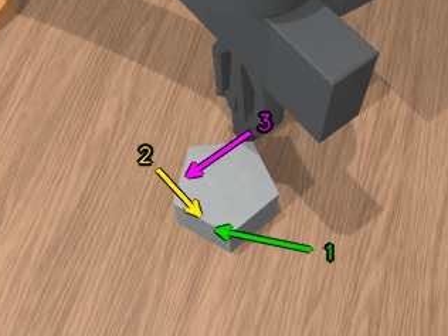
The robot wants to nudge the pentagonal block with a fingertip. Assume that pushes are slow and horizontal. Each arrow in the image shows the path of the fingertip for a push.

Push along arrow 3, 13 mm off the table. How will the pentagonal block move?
It slides, and turns counterclockwise by about 25° (seen from above).
